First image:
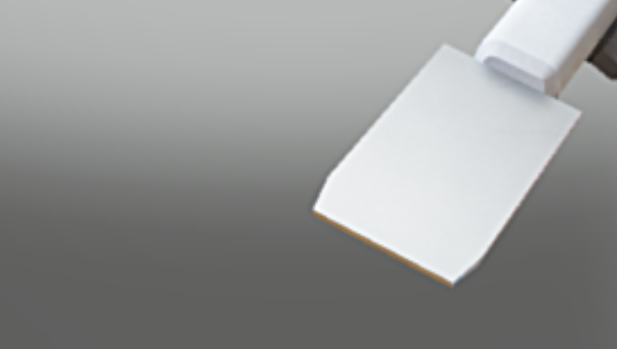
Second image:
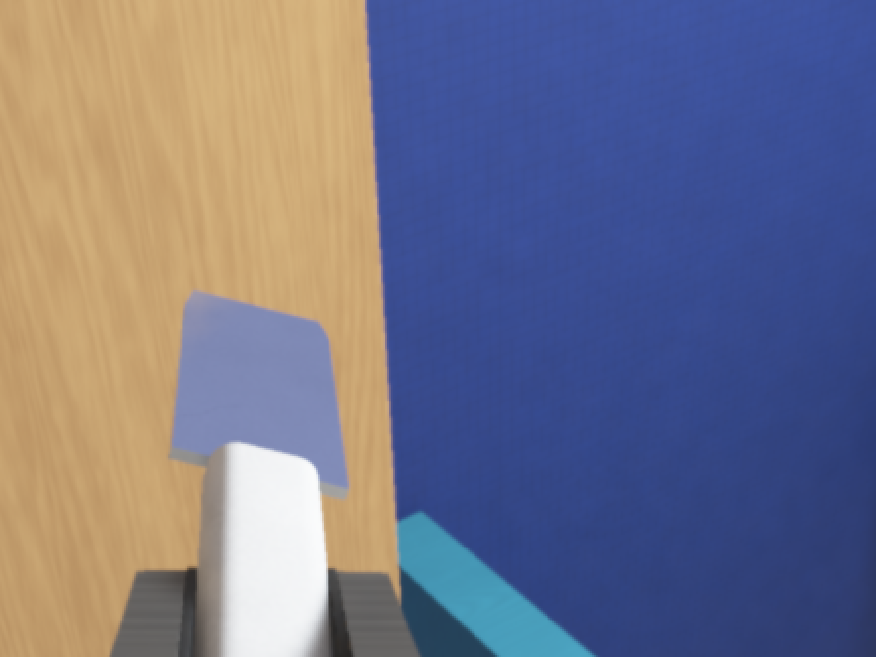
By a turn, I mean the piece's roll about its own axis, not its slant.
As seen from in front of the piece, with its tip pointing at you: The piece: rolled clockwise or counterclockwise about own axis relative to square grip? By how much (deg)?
counterclockwise, 15 degrees
